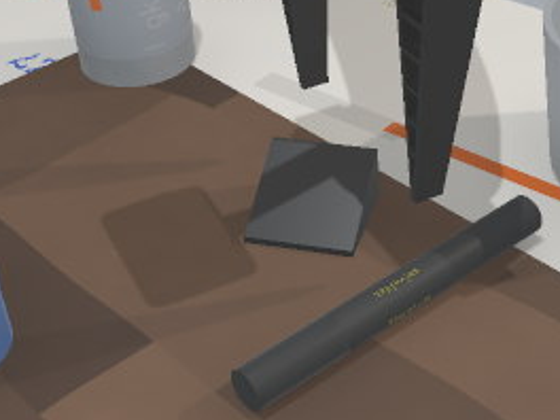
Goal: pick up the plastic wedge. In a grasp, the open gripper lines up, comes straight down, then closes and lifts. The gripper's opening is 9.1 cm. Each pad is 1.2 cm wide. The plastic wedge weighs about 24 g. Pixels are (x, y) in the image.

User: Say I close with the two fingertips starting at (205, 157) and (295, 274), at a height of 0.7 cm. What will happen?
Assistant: It slips out of the fingers as they lift.
